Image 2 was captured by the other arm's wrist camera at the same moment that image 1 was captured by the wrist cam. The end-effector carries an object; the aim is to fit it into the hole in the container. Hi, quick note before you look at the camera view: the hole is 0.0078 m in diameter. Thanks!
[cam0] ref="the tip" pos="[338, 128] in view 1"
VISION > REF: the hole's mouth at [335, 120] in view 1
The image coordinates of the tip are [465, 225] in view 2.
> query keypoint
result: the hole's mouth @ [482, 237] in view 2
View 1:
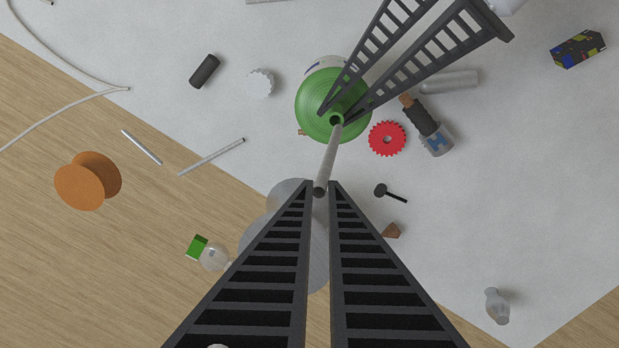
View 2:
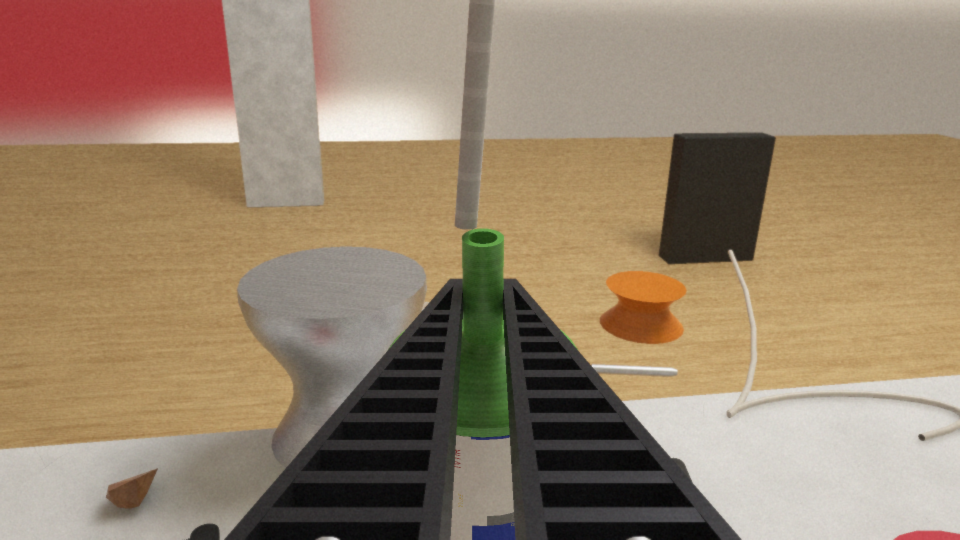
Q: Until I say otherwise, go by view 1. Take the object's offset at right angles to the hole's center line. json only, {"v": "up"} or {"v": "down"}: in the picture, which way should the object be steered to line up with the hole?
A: {"v": "up"}
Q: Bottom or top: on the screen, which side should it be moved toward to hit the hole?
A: top
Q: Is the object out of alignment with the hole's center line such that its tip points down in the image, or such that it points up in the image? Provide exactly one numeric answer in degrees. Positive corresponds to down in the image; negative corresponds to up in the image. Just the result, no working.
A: -0.5
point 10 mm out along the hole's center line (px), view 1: [335, 124]
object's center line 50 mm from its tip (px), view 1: [330, 153]
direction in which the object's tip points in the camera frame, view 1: [0.14, -0.36, 0.92]
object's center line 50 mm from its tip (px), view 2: [480, 28]
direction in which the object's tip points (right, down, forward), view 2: [-0.08, 0.92, 0.39]
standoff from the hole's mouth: 3 mm
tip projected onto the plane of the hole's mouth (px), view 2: [465, 234]
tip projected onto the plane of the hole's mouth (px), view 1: [338, 127]
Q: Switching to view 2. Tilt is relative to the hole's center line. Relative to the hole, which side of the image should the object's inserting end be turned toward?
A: Right
